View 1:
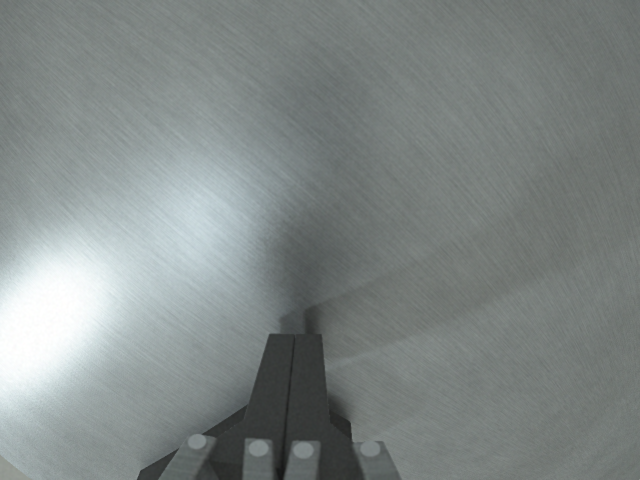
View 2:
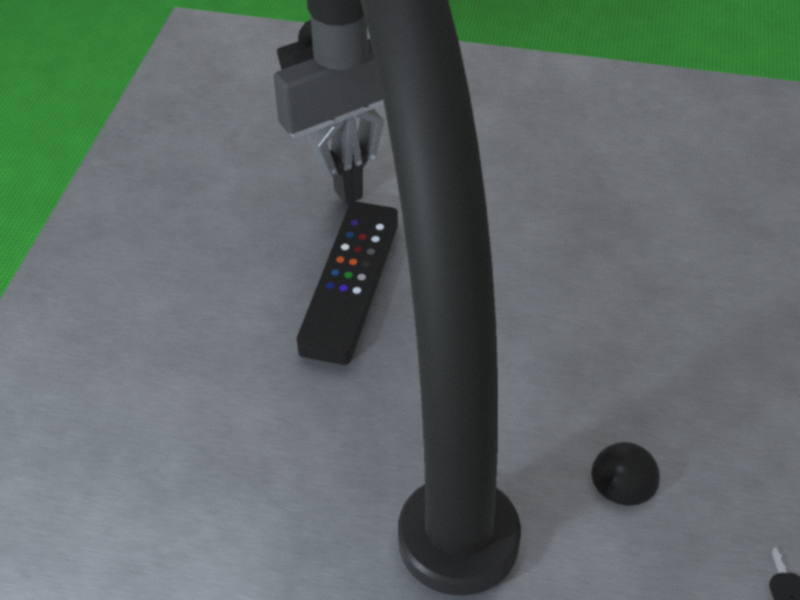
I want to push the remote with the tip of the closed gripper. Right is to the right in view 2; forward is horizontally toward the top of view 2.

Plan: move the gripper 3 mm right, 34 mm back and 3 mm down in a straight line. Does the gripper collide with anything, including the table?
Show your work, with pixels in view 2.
Path of the gripper's tip: (348, 194) to (350, 221)
Height above the table: 7 mm to 4 mm
After 13 mm, a finger hits the remote at (353, 212).
Answer: Yes.
